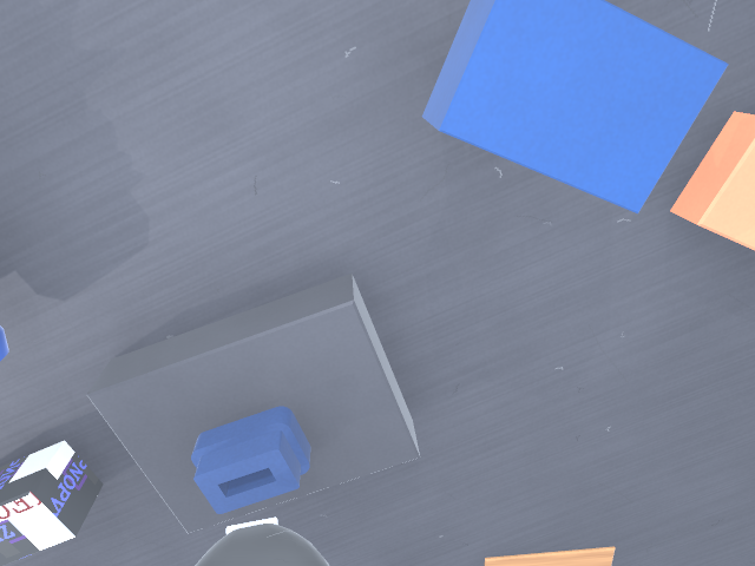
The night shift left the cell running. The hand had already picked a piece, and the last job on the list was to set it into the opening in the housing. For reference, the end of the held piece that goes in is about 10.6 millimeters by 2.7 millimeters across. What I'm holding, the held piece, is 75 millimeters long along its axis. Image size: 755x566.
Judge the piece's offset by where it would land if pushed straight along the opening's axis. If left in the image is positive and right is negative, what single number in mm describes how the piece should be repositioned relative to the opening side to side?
+2.8 mm

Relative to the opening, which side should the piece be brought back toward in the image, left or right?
Left

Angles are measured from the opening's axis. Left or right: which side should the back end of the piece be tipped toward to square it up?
Left

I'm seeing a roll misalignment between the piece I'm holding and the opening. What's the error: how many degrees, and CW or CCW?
21° CW

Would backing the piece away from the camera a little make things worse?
Yes

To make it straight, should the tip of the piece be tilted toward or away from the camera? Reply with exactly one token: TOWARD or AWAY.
TOWARD

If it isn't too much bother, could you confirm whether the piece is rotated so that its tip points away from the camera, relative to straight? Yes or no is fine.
Yes

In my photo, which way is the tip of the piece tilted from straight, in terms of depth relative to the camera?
Away from the camera
